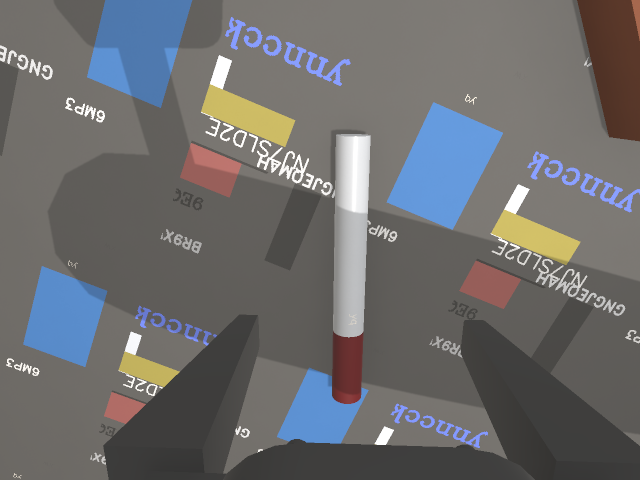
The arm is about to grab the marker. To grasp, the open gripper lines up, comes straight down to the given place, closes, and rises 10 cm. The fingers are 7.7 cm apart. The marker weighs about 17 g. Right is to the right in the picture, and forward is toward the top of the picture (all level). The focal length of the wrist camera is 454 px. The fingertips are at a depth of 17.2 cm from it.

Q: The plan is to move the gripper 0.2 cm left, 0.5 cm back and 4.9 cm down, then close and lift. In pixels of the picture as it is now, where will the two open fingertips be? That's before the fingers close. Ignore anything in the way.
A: [271, 290] and [429, 293]

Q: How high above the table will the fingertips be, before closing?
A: 1.9 cm

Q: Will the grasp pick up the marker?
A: No

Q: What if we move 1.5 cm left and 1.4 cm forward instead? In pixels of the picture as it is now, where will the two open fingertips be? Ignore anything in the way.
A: [218, 295] and [425, 299]

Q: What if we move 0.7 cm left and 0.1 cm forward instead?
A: [239, 328] and [442, 333]
